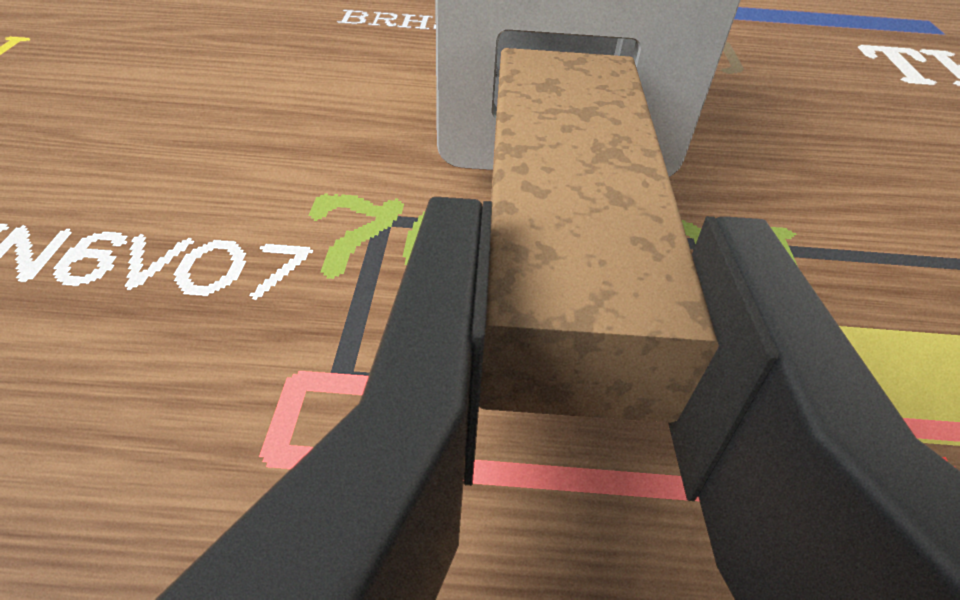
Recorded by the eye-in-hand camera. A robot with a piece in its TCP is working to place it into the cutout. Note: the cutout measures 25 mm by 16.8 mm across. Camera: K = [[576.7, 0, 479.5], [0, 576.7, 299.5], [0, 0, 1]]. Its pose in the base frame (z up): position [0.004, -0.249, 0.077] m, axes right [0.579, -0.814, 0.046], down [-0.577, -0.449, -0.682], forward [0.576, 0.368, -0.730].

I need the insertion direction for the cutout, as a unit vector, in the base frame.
[0.84, 0.54, 0.00]
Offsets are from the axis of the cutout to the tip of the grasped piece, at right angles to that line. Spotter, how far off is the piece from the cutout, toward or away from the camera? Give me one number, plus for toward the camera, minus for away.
-1 mm
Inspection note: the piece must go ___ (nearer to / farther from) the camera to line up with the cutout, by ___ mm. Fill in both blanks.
Nearer to, 1 mm
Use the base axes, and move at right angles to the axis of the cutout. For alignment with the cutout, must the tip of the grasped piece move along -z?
no
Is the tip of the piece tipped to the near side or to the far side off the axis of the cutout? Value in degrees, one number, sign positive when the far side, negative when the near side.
0
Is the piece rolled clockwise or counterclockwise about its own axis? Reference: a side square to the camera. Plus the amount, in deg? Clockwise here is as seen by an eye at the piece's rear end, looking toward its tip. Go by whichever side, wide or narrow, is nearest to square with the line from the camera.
14 degrees clockwise
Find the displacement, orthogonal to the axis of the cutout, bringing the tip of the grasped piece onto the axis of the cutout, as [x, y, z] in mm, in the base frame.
[0.0, -0.1, 1.2]
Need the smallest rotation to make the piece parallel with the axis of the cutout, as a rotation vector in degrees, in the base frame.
[0, 0, 0]
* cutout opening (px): [562, 81]
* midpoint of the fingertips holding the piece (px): [581, 288]
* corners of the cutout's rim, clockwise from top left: [498, 30], [641, 40], [619, 127], [492, 118]
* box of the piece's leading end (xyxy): [495, 47, 635, 135]
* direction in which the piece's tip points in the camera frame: [0.05, -0.73, 0.68]
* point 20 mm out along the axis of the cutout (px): [568, 139]
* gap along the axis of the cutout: 2 mm
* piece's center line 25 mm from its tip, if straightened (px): [569, 171]
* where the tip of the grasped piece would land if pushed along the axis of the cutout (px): [561, 87]
